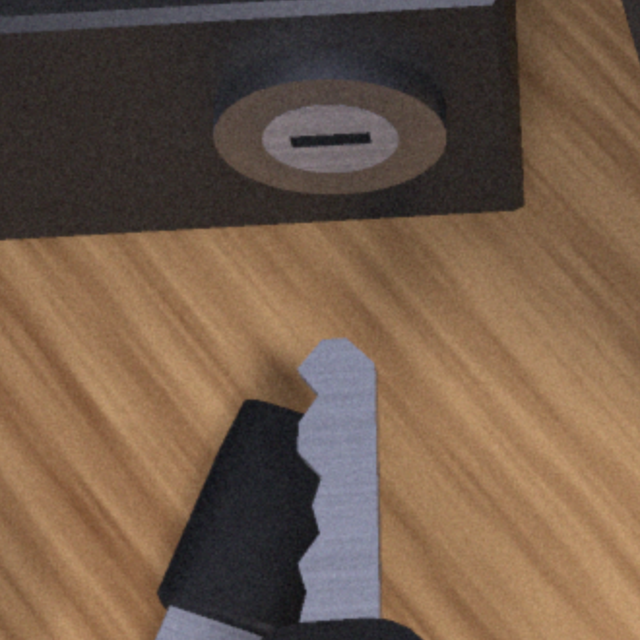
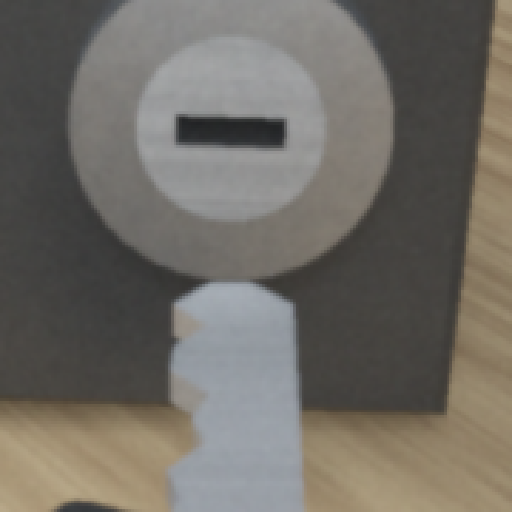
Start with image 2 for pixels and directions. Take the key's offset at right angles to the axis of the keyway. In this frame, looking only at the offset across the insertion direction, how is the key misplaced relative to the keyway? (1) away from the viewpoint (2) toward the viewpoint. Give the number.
1

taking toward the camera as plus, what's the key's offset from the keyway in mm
-2.2 mm

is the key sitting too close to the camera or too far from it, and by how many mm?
too far from the camera, 2.2 mm
